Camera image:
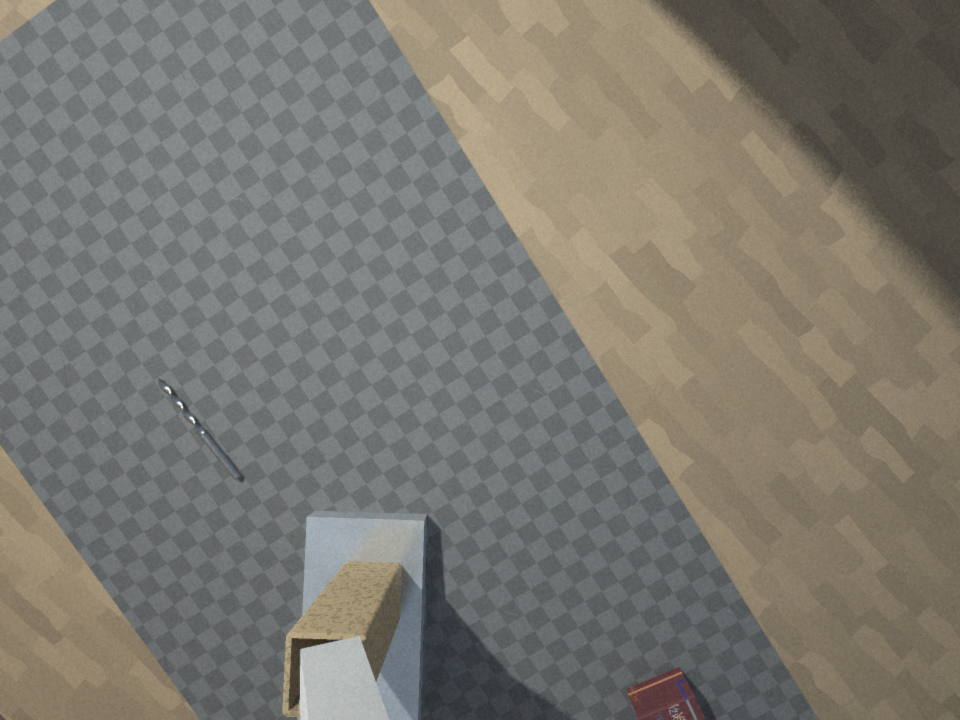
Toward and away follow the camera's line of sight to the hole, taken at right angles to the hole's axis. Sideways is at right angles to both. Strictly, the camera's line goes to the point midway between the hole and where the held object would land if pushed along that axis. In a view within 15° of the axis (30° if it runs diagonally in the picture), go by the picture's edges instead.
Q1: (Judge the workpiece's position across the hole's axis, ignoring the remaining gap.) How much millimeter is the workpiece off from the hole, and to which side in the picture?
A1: 0.8 mm to the right
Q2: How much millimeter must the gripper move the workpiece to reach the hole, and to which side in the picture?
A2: 0.8 mm to the left
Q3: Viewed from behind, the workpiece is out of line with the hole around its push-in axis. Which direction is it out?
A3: Counterclockwise
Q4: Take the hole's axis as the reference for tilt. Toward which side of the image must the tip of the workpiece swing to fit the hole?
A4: Right
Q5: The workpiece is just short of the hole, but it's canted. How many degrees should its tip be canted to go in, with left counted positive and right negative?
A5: -22°
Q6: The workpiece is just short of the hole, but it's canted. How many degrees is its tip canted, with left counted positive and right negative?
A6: +22°
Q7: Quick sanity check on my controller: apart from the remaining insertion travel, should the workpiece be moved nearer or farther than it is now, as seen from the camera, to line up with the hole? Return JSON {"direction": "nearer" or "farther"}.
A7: {"direction": "farther"}
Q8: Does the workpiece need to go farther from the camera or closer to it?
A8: Farther from the camera, by 6.6 mm.
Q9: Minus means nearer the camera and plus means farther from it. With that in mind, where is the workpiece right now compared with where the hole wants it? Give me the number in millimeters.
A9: -6.6 mm
